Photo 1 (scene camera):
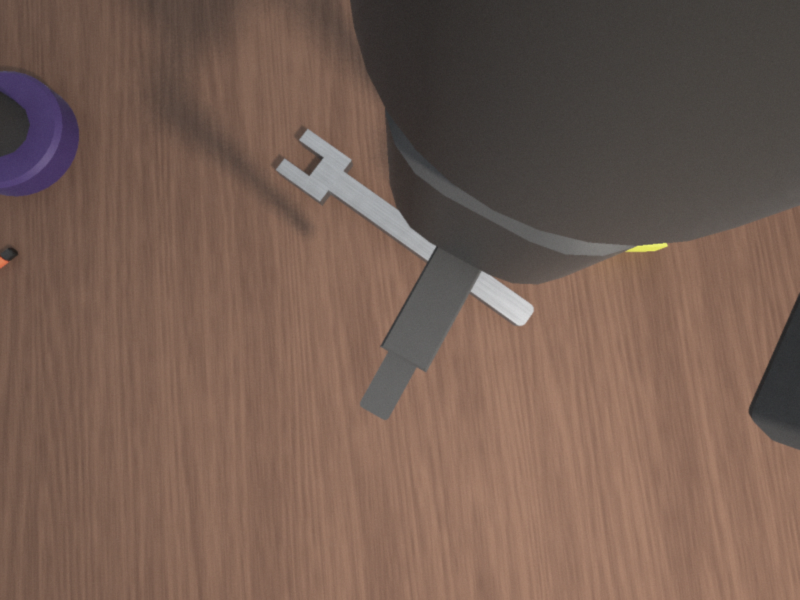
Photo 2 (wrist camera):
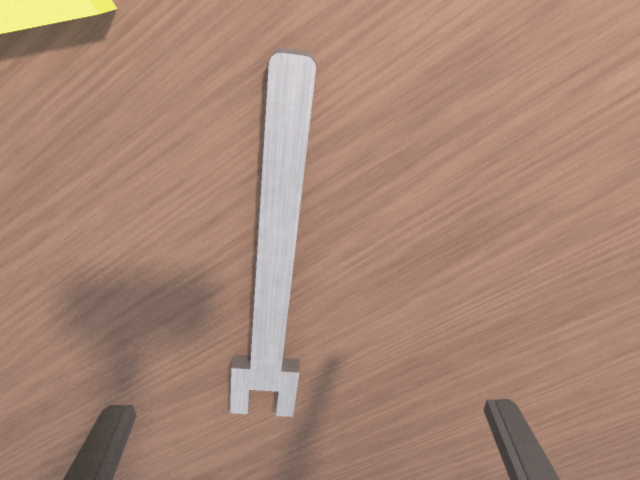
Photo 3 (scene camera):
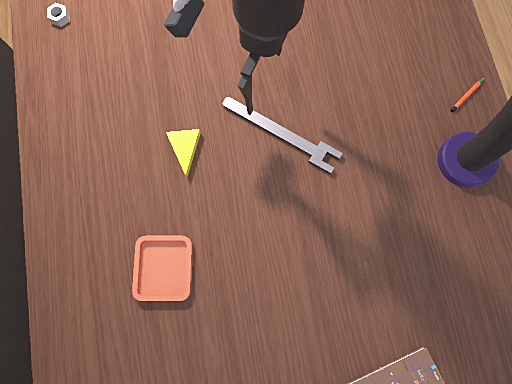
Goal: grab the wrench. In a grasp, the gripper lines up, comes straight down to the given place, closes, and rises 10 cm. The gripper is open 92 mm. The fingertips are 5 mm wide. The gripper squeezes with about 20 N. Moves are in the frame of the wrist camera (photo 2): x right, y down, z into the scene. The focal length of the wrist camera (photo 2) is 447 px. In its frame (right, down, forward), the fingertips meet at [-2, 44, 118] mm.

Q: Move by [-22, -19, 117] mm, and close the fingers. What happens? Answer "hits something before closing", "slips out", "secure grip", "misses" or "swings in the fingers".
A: secure grip

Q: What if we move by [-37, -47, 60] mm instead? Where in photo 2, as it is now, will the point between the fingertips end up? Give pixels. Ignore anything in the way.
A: [220, 231]

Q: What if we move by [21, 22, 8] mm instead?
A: [387, 474]

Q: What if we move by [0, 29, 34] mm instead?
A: [313, 452]

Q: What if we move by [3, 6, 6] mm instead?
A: [321, 419]

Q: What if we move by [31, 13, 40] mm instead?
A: [401, 401]

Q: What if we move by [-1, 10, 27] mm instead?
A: [309, 405]

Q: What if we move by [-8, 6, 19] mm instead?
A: [285, 404]
